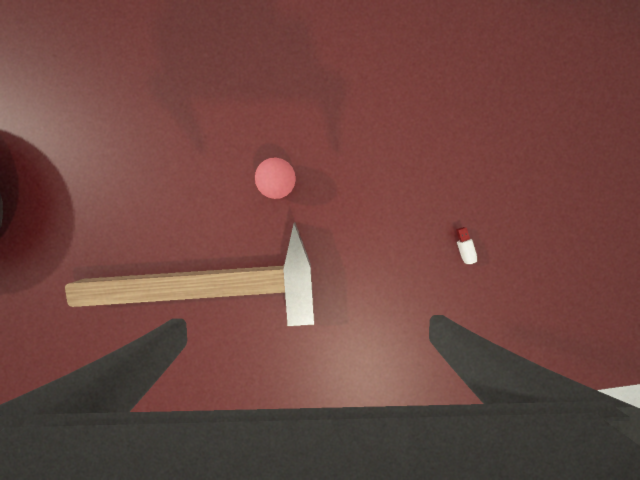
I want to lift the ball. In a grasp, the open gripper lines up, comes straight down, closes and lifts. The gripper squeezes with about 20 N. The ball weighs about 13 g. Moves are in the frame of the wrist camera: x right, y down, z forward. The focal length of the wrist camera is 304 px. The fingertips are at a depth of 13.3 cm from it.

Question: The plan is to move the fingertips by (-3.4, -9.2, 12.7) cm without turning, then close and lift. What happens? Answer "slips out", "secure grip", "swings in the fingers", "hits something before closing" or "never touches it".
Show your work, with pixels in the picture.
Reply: Open fingertips: (212, 178) and (336, 178)
Their height above the table: 1.9 cm
Way in: clear.
The fingers overlap it by 1.6 cm from their tips.
Width at the pads: 3.4 cm
Once gripped, the pads press on it about 10° from head-on.
Weight: about 13 g
Center of mass: (275, 178), 0.0 cm horizontally from the middle of where it's gripped
The pads can hold that.
Answer: secure grip

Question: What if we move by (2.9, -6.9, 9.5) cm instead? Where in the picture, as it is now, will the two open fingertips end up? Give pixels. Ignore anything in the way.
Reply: (281, 200) and (422, 200)

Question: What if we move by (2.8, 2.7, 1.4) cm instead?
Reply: (258, 379) and (476, 375)
